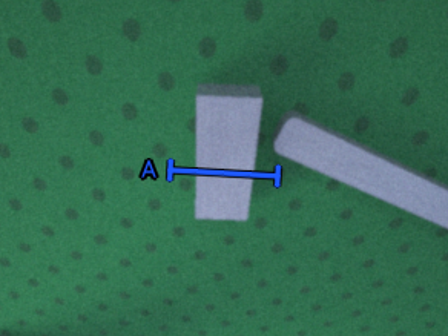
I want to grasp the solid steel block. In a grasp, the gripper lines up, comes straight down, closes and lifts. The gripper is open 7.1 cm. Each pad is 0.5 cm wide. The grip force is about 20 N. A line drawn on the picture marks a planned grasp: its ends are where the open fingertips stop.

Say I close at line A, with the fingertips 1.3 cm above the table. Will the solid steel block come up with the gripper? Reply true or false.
true
